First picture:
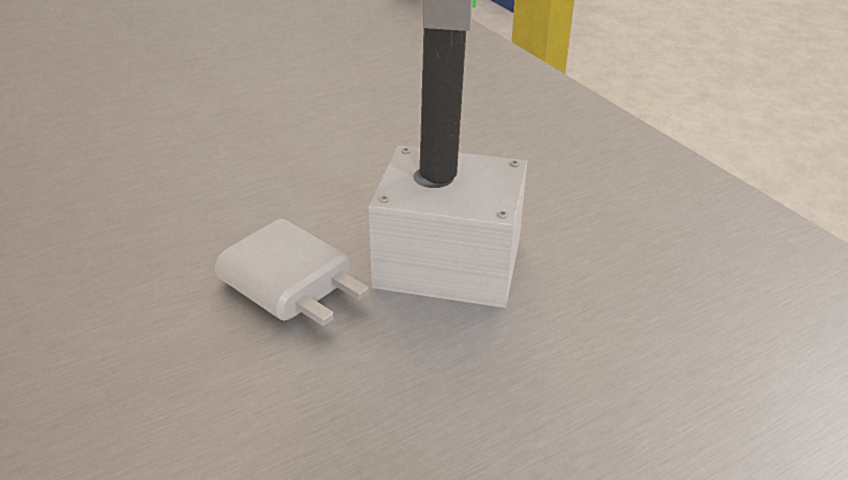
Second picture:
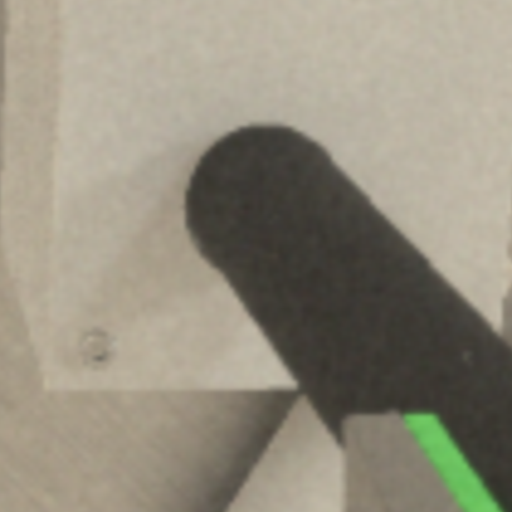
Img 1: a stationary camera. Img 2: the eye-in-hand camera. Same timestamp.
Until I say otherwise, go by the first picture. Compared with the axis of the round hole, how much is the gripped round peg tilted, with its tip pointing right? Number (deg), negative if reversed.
-1

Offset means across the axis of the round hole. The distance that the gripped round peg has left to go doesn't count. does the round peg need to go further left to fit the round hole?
yes

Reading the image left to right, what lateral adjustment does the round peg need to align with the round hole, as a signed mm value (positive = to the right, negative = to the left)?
-2.1 mm

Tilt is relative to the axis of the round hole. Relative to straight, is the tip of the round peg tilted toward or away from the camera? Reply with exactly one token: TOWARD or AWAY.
AWAY
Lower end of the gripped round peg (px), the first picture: [438, 175]
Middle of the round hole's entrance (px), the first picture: [433, 176]
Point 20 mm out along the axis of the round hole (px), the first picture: [434, 138]
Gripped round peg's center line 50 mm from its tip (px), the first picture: [442, 76]
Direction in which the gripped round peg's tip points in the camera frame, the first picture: [-0.03, 0.77, 0.63]
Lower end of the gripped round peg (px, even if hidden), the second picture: [256, 190]
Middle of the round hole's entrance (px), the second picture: [265, 205]
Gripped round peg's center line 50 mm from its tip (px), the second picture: [411, 382]
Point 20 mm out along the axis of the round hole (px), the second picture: [312, 276]
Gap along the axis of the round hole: 0.4 mm
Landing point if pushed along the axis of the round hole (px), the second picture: [255, 189]
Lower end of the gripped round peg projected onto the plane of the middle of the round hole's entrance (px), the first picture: [438, 175]
